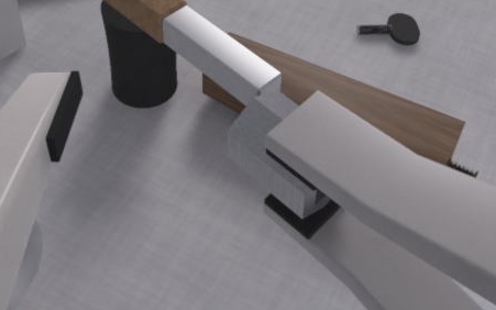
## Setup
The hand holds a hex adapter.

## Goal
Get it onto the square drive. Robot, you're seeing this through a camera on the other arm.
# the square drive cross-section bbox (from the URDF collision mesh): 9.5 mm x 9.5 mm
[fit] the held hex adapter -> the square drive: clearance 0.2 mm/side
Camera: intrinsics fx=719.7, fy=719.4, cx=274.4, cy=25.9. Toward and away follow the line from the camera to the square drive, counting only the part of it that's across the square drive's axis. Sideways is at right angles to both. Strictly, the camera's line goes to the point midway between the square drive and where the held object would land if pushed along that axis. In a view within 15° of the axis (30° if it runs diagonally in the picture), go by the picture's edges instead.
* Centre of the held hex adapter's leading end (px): (252, 123)
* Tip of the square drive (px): (270, 94)
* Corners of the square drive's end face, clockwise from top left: (260, 91), (281, 75), (279, 96), (258, 112)
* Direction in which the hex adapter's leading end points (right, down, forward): [-0.73, -0.50, 0.46]
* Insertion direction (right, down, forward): [-0.73, -0.50, 0.46]
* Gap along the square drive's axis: 3.2 mm
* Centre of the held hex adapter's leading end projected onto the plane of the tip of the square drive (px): (243, 116)
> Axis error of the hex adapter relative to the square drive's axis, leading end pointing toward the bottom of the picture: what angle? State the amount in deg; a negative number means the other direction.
0
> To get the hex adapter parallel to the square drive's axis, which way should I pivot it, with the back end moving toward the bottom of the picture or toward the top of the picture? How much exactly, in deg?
0°
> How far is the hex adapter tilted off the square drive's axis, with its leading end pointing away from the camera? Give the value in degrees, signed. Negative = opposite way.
0
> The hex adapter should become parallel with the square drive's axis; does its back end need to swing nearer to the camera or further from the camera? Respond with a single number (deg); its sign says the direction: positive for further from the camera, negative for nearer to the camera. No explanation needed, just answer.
0
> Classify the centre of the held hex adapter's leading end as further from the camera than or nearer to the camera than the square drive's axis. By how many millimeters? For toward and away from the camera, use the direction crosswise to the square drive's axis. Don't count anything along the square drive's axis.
5.1 mm nearer
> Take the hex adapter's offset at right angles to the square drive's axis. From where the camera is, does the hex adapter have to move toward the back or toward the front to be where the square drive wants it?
back
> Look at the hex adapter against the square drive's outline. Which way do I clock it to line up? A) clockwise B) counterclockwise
A
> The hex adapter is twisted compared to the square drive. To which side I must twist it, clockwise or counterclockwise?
Clockwise
